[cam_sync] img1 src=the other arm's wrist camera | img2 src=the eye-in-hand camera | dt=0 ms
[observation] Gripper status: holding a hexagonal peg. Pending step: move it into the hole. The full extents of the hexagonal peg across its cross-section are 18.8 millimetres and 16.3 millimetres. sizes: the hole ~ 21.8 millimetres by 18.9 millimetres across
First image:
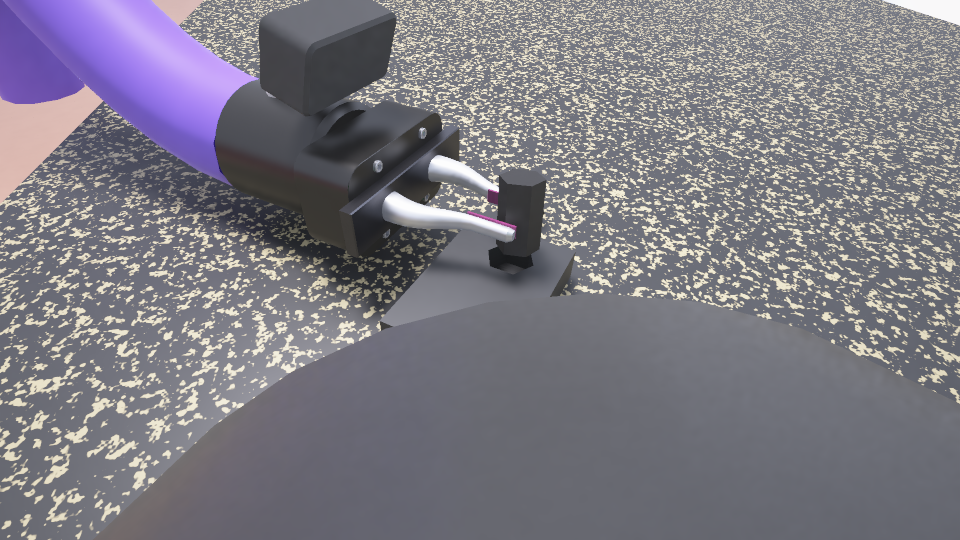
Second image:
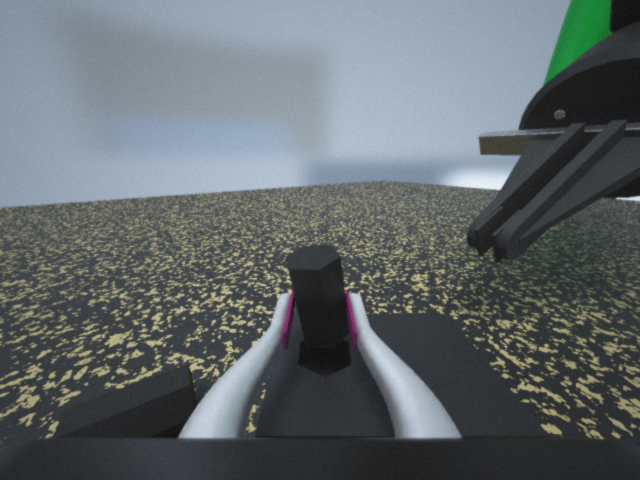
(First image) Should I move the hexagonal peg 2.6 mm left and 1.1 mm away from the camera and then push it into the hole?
Not yet. Tilt the hexagonal peg's upper end 9° towards the camera, pivoting on its tip. Roll it 15° clockwise, as seen from its upper end. Then make that move, and push it straight in.
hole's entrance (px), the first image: [510, 257]
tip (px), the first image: [517, 246]
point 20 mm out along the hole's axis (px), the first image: [514, 220]
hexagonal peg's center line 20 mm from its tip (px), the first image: [520, 203]
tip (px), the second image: [325, 330]
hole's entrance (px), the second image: [324, 352]
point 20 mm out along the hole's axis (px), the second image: [324, 306]
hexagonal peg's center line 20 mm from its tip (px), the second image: [317, 285]
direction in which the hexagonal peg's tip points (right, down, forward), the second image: [0.14, 0.91, 0.39]
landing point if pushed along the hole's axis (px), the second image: [324, 346]
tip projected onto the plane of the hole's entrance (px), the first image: [516, 260]
